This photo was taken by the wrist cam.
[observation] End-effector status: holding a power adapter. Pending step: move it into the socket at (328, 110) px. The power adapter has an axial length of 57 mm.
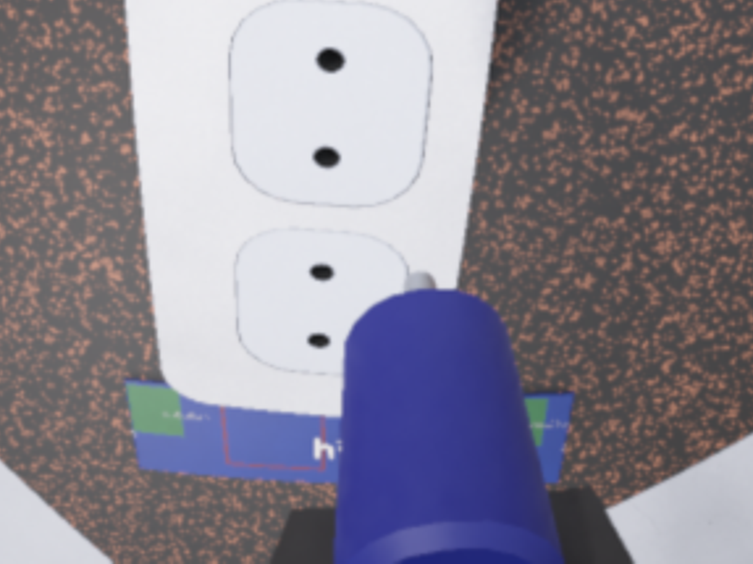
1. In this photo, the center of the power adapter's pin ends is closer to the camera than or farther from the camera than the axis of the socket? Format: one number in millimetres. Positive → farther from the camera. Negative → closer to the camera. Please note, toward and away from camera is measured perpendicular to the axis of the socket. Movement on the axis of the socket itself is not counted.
13.2
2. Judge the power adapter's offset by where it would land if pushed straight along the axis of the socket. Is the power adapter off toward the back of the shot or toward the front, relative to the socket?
Toward the back
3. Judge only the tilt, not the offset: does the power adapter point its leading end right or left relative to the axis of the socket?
Left
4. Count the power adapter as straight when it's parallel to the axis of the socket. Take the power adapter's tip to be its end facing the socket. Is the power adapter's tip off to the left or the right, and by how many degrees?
The left, 2°
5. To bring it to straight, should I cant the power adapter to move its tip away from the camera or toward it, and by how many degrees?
Tip toward the camera, 14°
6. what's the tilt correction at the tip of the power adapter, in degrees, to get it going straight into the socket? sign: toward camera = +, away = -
+14°
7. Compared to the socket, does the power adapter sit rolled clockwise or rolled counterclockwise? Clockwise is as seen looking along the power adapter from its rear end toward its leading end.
Counterclockwise
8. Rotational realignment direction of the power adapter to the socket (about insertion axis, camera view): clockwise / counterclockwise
clockwise
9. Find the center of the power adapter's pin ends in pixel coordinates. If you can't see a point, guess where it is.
(423, 340)
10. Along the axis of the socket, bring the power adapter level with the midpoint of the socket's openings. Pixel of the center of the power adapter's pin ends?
(423, 180)
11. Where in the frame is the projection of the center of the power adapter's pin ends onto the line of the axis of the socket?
(306, 266)
